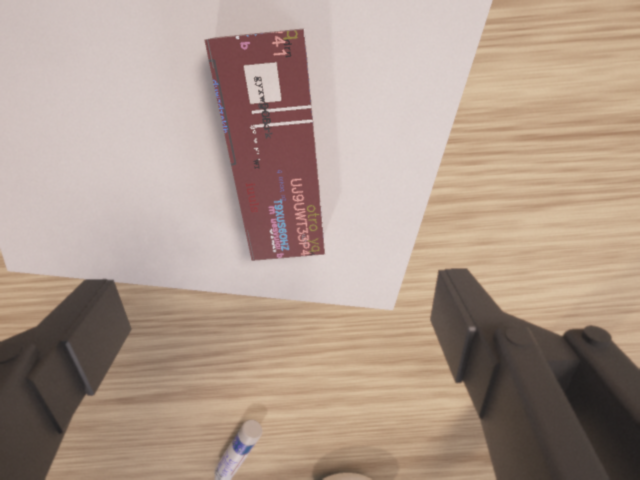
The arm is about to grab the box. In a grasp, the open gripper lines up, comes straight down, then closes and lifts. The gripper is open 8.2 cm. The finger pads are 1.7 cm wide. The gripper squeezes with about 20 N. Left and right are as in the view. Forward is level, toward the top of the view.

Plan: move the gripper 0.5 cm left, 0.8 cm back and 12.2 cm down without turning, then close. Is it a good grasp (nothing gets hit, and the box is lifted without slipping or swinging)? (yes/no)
yes

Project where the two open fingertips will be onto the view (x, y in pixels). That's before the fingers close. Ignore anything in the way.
(210, 171) and (359, 167)

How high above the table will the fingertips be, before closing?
0.7 cm

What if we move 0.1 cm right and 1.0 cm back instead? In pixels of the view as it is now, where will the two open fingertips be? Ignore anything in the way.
(138, 331) and (433, 321)

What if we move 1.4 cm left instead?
(71, 305) and (382, 295)

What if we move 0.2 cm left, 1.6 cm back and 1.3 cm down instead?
(146, 318) and (407, 310)

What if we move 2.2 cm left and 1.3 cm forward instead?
(21, 266) and (354, 256)
